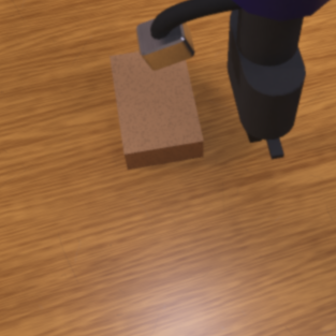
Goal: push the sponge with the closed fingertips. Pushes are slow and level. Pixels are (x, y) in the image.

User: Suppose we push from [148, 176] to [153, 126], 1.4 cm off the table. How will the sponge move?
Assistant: It slides along with almost no turn.
